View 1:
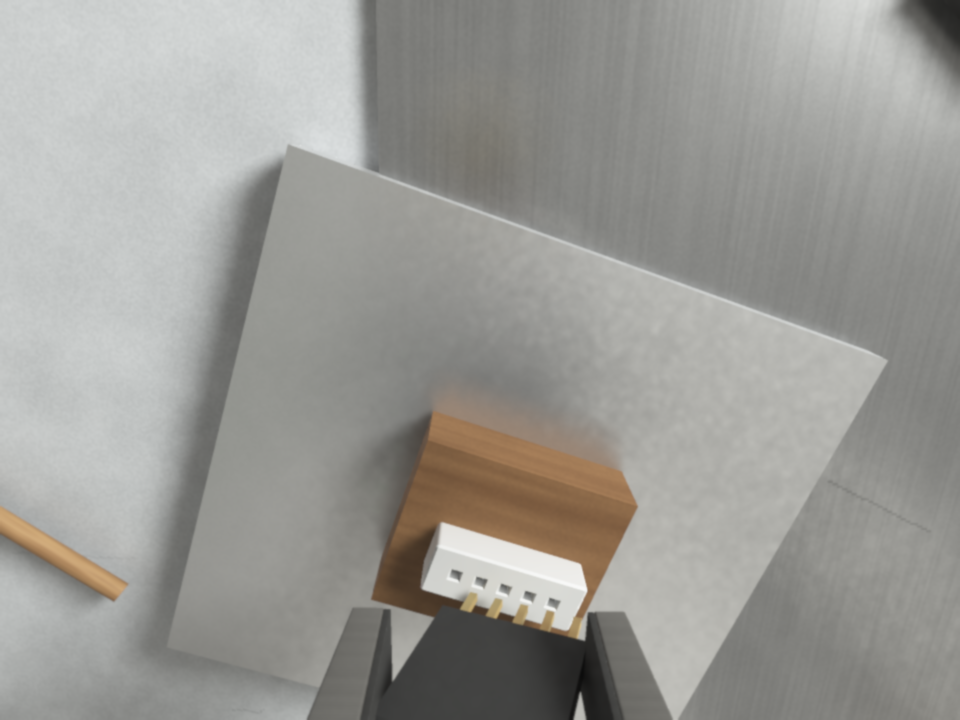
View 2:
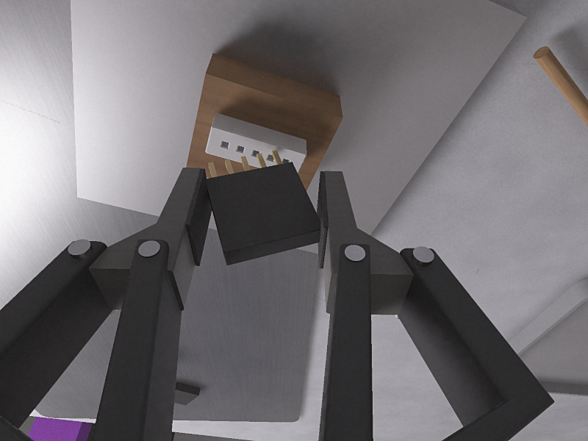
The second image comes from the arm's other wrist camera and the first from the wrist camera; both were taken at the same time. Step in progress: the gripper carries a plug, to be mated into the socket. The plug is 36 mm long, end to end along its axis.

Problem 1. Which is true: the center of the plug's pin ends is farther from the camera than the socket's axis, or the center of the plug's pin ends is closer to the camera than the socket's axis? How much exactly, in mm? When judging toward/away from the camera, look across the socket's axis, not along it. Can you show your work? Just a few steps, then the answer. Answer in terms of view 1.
View 1: leading end at (524, 608), socket at (504, 590)
View 2: leading end at (243, 158), socket at (256, 153)
Let g be the gap along the axis, d the offset away from view 1's camera, and s the offset to the right in view 1
s ≈ 3.6 mm
In view 1 it looks 3.4 mm out along the axis: 0.63 g + 0.77 d - 0.02 s = 3.4
In view 2 it looks 1.9 mm out along the axis: 0.6 g - 0.78 d + 0.2 s = 1.9
Solving: g = 3.8 mm, d = 1.4 mm
Answer: 1.4 mm farther
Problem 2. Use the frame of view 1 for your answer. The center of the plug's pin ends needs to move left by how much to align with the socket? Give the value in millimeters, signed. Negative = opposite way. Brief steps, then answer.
Leading end at (524, 608), socket at (504, 590)
Gap along the axis ≈ 3.8 mm
Pushed straight in, it lands at (522, 594)
Its miss has a component of 18.4 px right
Scale that way ≈ 5.11 px/mm
Offset = 18.4 / 5.11 = 3.6 mm
Answer: +3.6
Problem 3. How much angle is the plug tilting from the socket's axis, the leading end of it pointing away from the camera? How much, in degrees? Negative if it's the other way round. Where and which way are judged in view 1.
+8
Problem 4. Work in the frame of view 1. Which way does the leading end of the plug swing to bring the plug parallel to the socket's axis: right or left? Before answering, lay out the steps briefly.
Leading end at (524, 608)
20 mm back along its center line: (492, 681)
If it were straight, that would be at (533, 697)
The difference has a component of 39.4 px left
At about 6.29 px/mm, that's 39.4 / 6.29 = 6.3 mm
Its rear end leans asin(6.3 / 20) = 18° that way, so its leading end points right
Answer: Left
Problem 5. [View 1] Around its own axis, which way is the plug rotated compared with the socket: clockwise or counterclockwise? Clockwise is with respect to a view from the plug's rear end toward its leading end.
Counterclockwise
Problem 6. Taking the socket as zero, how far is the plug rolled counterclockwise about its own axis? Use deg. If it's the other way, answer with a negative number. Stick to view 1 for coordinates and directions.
+18
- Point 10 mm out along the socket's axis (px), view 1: (506, 627)
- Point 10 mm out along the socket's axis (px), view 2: (253, 173)
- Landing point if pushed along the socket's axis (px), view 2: (244, 151)
